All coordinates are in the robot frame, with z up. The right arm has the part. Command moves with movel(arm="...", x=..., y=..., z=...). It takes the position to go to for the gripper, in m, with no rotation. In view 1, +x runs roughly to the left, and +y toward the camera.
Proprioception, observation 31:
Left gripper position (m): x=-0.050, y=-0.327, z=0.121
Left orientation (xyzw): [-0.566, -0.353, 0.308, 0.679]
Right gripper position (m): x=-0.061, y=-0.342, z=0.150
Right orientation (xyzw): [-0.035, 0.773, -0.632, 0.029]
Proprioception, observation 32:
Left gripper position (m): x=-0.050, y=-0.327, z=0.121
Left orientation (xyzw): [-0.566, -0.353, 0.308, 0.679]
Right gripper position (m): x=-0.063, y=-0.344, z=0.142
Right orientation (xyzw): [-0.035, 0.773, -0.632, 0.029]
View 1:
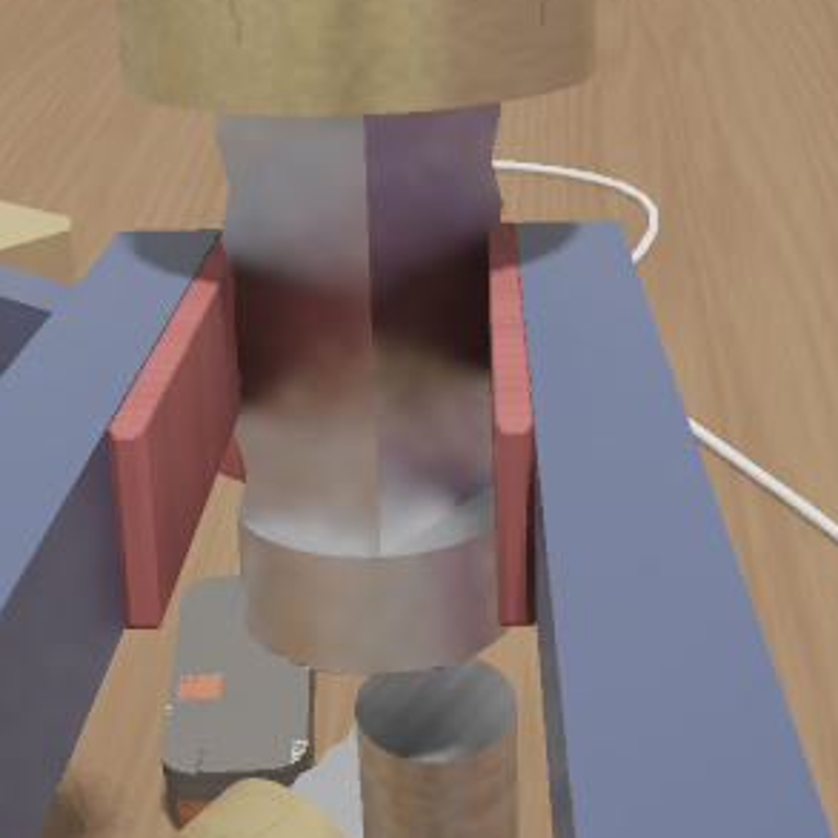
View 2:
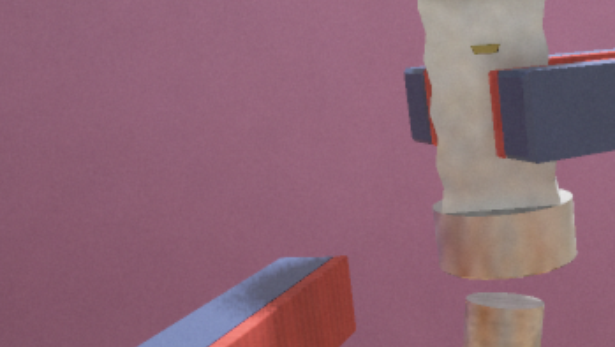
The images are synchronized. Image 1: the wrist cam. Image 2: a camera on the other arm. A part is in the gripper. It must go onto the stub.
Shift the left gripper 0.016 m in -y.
movel(arm="left", x=-0.050, y=-0.343, z=0.121)
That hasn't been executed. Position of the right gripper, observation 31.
x=-0.061, y=-0.342, z=0.150
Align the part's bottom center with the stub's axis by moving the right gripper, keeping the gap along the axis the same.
movel(arm="right", x=-0.067, y=-0.342, z=0.142)
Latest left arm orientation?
[-0.566, -0.353, 0.308, 0.679]
